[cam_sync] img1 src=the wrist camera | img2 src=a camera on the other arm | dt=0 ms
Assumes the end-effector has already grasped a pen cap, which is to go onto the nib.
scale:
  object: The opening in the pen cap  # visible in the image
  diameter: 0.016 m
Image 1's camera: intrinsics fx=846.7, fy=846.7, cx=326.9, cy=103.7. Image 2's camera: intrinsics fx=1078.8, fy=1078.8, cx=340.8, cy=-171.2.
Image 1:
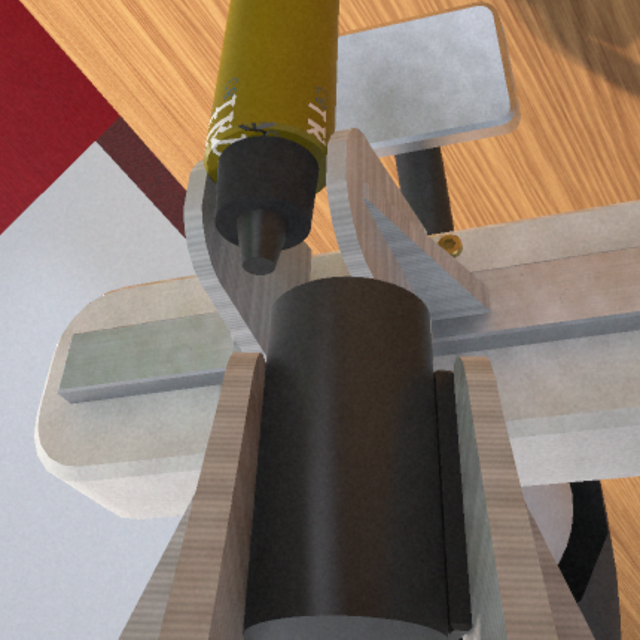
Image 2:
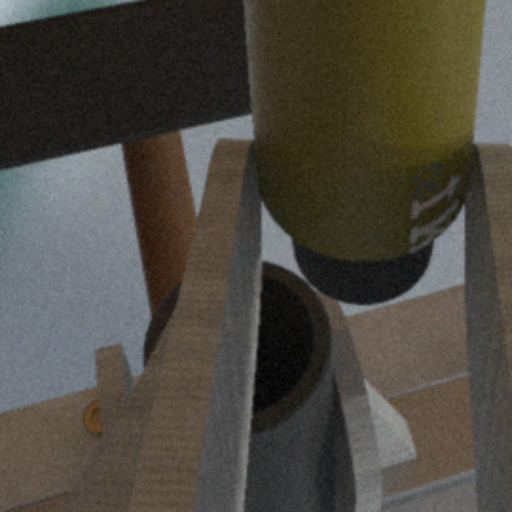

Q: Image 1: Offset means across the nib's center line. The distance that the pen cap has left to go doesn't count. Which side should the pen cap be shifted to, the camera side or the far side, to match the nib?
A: The far side, 4.6 mm.
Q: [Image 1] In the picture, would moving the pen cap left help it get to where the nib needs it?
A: Yes
